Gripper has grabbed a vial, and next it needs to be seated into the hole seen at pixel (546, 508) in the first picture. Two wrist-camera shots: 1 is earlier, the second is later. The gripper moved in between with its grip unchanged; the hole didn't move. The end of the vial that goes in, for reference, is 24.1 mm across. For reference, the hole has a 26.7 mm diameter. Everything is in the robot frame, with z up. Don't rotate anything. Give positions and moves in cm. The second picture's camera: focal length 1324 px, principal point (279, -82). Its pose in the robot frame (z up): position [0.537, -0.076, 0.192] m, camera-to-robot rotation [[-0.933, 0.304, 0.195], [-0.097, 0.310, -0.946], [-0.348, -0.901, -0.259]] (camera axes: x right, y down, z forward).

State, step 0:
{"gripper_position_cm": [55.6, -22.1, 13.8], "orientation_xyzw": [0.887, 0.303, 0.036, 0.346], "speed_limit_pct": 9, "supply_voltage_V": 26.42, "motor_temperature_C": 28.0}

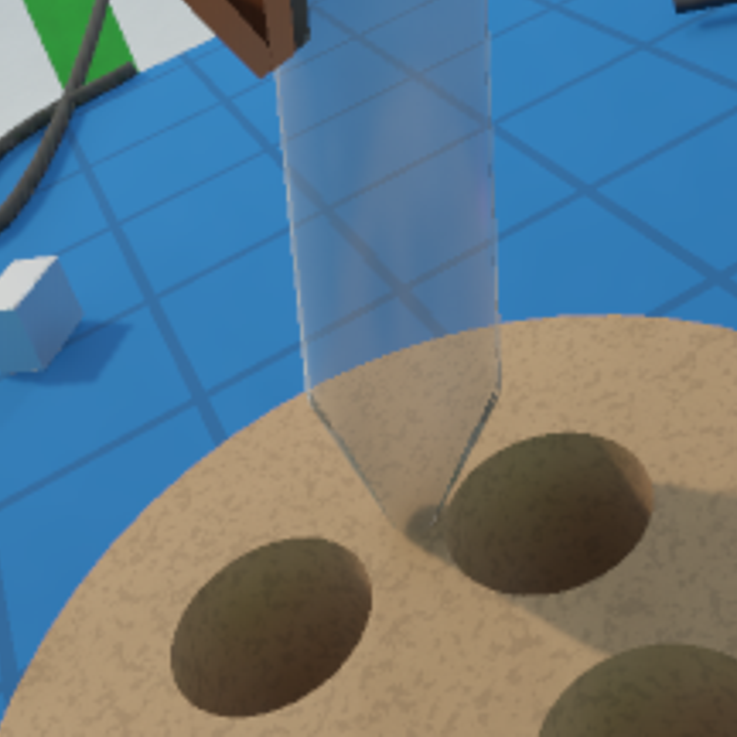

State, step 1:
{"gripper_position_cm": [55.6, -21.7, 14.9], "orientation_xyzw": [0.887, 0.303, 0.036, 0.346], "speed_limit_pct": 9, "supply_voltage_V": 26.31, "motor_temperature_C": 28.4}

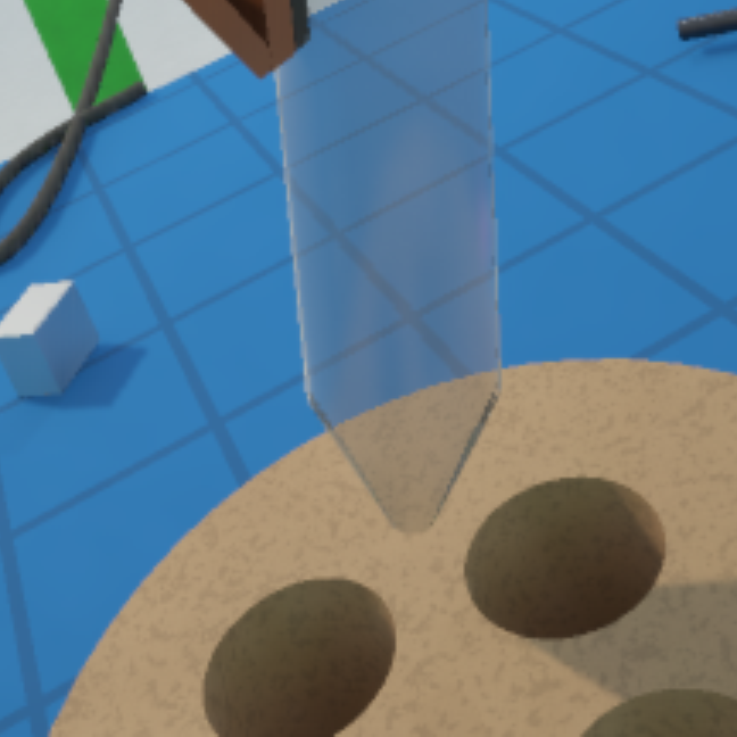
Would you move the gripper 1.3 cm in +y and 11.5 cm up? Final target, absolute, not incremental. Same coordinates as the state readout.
[55.6, -20.4, 26.4]

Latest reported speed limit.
9%
